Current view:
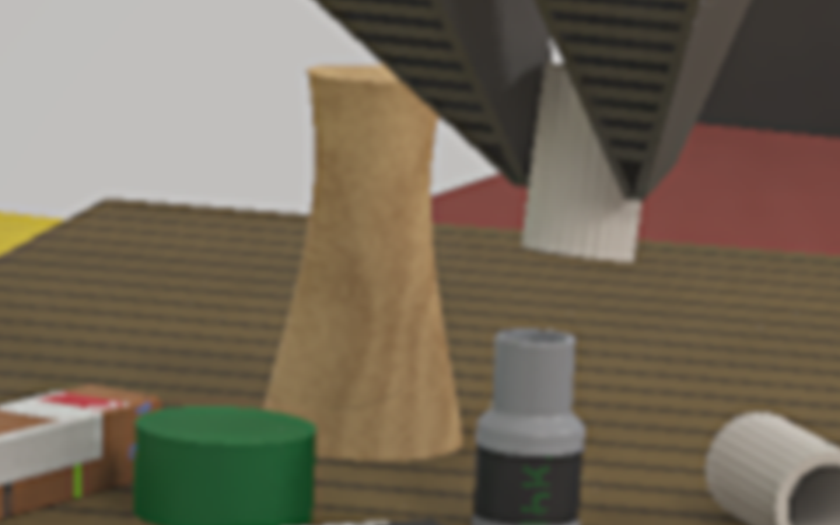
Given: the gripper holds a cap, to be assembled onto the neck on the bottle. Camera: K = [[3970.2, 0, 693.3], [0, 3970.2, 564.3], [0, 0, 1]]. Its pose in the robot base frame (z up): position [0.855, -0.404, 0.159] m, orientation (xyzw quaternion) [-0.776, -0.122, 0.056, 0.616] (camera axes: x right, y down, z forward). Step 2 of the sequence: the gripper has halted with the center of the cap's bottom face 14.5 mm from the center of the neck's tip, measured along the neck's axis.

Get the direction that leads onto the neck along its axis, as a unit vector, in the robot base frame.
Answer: [0.00, 0.00, -1.00]
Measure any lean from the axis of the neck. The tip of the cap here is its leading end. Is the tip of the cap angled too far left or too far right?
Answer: Too far left
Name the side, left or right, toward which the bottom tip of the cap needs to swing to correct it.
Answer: right
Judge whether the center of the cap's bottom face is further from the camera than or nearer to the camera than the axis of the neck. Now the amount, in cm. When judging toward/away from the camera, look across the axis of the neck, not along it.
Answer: Hard to tell from this view: somewhere between 0.9 cm nearer and 0.6 cm further. A closer look or another angle would help.
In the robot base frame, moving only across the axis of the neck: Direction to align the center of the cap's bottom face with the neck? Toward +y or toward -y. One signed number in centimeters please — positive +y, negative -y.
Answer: -0.4
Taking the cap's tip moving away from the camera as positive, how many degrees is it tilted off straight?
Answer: -6°
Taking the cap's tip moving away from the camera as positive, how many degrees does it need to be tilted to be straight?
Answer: 6°
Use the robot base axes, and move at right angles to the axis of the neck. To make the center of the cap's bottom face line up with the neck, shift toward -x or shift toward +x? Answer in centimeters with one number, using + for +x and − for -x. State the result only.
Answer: -0.5
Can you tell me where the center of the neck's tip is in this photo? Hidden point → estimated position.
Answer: [535, 336]
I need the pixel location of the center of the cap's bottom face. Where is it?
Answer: [577, 252]
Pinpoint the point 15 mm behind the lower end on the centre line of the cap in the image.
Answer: [588, 165]
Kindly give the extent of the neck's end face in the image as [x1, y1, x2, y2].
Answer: [496, 329, 574, 344]
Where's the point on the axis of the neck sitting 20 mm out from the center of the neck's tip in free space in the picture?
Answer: [541, 221]
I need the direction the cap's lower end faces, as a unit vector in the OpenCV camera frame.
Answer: [-0.13, 0.98, 0.13]
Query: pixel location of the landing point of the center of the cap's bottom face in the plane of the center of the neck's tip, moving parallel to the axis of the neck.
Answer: [572, 335]
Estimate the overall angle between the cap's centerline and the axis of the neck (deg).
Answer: 7°
